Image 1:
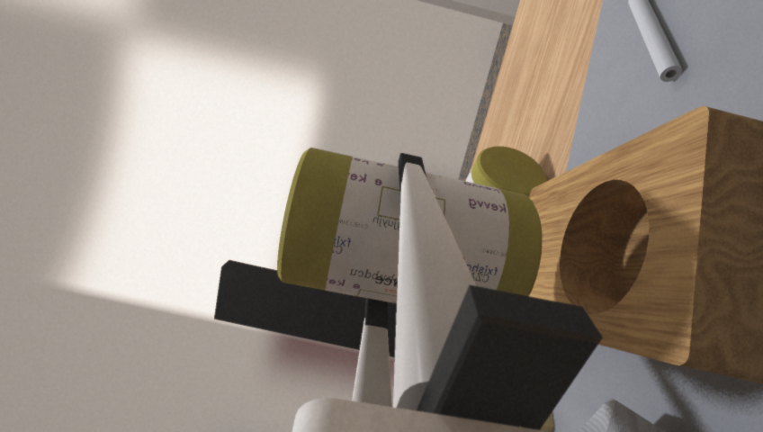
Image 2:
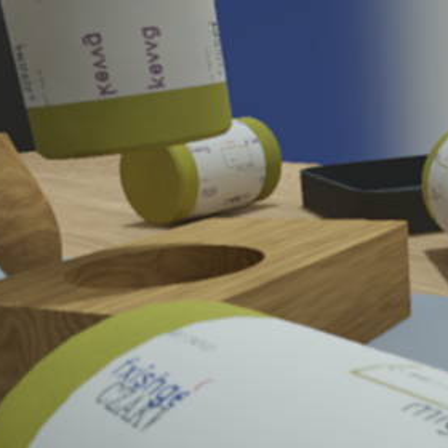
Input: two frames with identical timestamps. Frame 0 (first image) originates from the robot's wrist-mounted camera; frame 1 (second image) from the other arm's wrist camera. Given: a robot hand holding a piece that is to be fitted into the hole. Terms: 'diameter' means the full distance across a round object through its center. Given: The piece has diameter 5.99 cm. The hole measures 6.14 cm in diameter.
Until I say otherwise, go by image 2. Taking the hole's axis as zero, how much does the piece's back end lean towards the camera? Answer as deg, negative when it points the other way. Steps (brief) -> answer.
If it were straight, the piece would be seen about 87° from end-on
It's seen about 86° from end-on
Its back end leans 87 - 86 = 1° nearer to the camera, so its leading end points further from the camera
=> 1
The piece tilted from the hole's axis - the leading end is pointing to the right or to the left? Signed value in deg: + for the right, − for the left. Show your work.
Leading end at (138, 144)
30 mm back along its center line: (117, 41)
If it were straight, that would be at (123, 41)
The difference has a component of 5.4 px to the left
At about 3.42 px/mm, that's 5.4 / 3.42 = 1.6 mm
Its back end leans asin(1.6 / 30) = 3° that way, so its leading end points to the right
=> 3
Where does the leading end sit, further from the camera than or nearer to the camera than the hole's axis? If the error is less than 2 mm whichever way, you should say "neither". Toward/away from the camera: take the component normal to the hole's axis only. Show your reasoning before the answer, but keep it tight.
Image 2: leading end at (138, 144), hole at (165, 264)
Image 1: leading end at (509, 257), hole at (597, 245)
Let g be the gap along the axis, d the offset away from image 2's camera, and s the offset to the right in image 2
s ≈ -3.3 mm
In image 2 it looks 37.5 mm out along the axis: 0.98 g + 0.19 d = 37.5
In image 1 it looks 14.5 mm across the axis (down is positive): 0.82 d - 0.58 s = 14.5
Solving: g = 35.3 mm, d = 15.3 mm
=> Further
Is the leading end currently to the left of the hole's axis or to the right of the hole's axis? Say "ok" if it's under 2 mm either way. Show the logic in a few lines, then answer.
Leading end at (138, 144), hole at (165, 264)
Gap along the axis ≈ 35.2 mm
Pushed straight in, it lands at (154, 256)
Its miss has a component of 10.6 px to the left
Scale that way ≈ 3.22 px/mm
Offset = 10.6 / 3.22 = 3.3 mm
=> Left
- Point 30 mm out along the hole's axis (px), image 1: (533, 231)
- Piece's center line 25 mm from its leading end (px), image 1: (458, 247)
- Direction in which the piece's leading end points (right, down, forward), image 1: [0.97, 0.20, 0.10]
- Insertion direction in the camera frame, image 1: [0.97, 0.23, 0.05]
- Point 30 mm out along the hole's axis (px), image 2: (151, 164)
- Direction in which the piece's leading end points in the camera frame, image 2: [0.12, 0.93, 0.35]
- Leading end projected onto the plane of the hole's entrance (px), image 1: (581, 273)
